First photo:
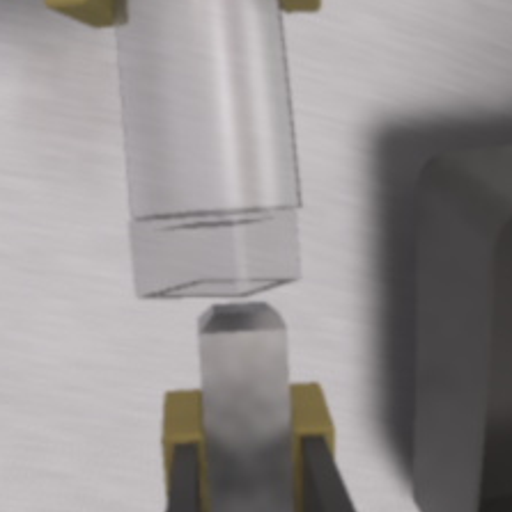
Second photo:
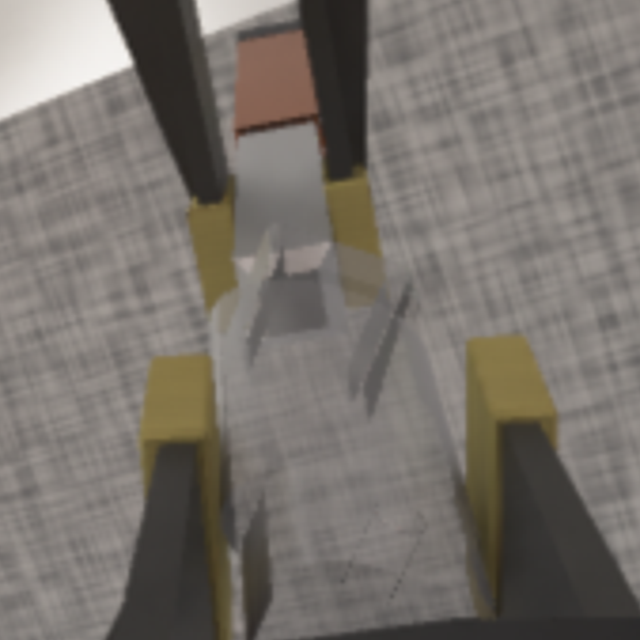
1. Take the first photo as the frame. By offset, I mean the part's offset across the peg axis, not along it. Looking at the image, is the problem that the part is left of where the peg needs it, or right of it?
It's left of it.
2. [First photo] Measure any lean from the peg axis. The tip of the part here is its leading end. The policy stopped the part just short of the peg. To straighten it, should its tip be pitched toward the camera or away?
Its tip should be pitched away from the camera.
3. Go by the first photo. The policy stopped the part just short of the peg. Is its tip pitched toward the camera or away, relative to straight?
Its tip is pitched toward the camera.
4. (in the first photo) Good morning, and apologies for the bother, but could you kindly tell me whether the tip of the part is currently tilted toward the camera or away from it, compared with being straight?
Toward
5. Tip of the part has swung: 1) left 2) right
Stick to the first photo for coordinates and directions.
2
